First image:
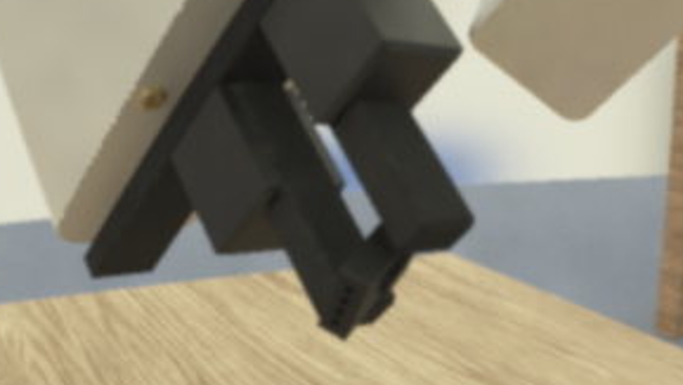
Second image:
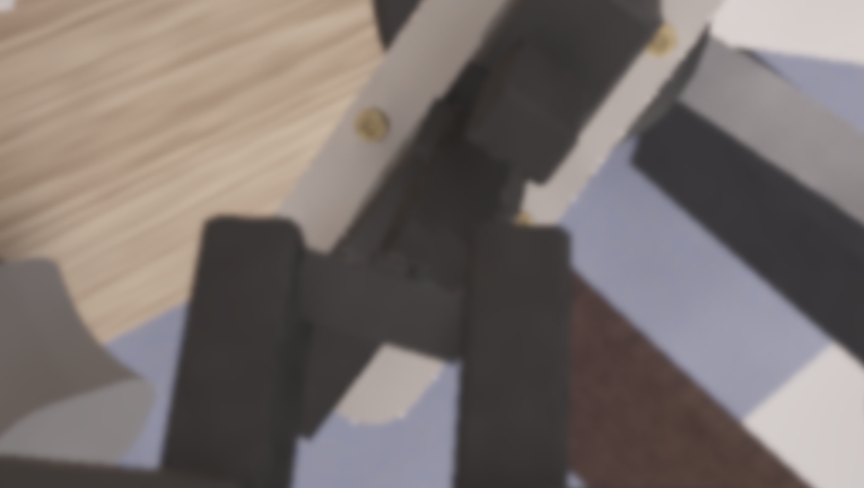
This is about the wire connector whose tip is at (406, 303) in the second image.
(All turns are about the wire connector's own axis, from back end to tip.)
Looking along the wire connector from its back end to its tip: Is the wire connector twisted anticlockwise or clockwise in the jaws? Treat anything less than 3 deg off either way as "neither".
clockwise
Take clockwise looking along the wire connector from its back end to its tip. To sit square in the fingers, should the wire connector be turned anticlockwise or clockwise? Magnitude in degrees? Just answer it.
15 deg anticlockwise
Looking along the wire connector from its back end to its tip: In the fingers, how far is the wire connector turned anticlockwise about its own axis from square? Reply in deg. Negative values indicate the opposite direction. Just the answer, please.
-15
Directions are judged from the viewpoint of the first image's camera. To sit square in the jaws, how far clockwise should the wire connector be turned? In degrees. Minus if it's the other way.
15
